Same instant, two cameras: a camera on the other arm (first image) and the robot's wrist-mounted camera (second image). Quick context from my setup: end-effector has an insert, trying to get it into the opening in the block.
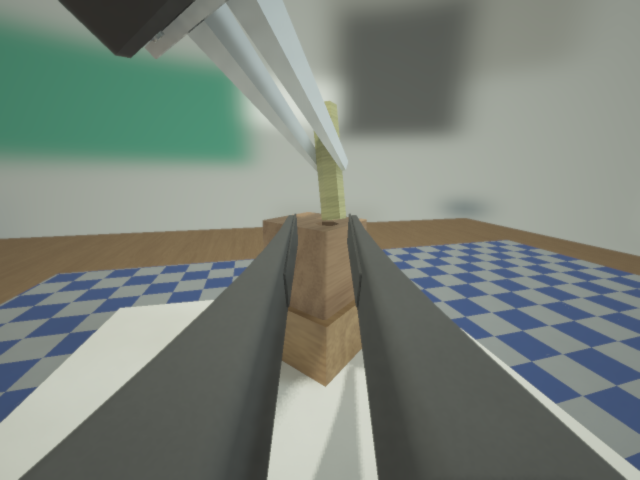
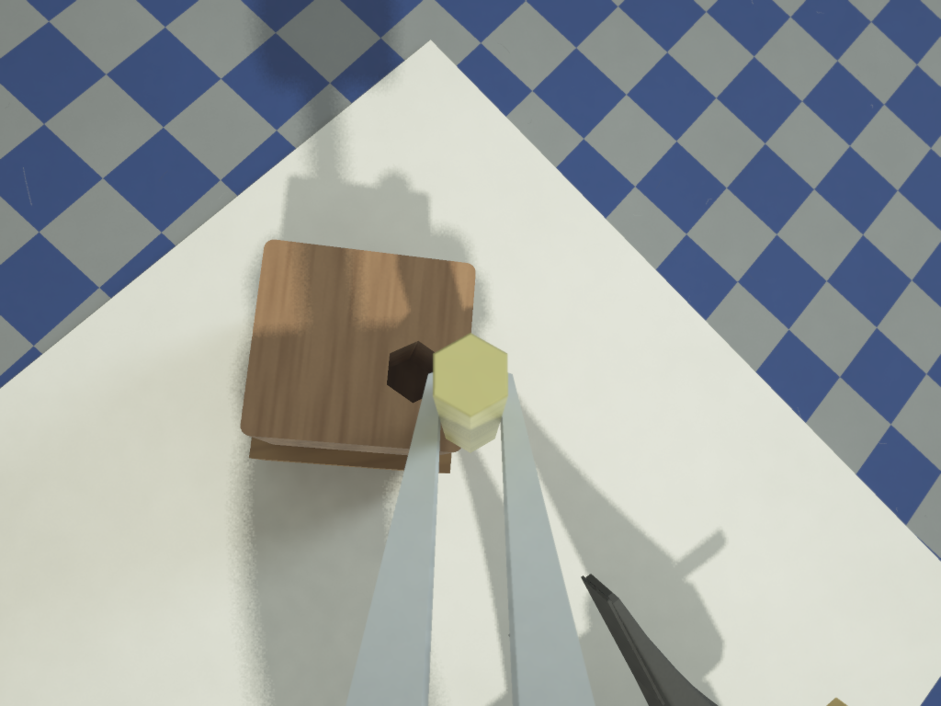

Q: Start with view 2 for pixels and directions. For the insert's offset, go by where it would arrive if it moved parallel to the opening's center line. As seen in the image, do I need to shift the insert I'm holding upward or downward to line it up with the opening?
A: upward
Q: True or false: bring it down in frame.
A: False
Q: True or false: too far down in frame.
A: True
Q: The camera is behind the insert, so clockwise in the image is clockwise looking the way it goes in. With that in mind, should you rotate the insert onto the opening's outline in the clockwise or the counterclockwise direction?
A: Rotate it in the clockwise direction.
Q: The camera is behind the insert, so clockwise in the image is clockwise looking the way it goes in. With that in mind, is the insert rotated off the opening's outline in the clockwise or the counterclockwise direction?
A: It's rotated off in the counterclockwise direction.
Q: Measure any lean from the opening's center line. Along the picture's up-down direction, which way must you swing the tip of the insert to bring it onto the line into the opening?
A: Upward
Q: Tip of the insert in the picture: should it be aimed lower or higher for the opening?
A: higher
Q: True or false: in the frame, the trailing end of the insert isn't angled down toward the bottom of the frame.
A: True
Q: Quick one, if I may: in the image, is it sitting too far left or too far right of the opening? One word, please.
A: right
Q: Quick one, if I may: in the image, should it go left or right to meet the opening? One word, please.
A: left
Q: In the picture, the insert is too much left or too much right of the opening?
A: Too much right
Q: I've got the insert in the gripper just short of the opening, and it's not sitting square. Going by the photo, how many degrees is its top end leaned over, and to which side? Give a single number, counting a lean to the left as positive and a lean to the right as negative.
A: 9°
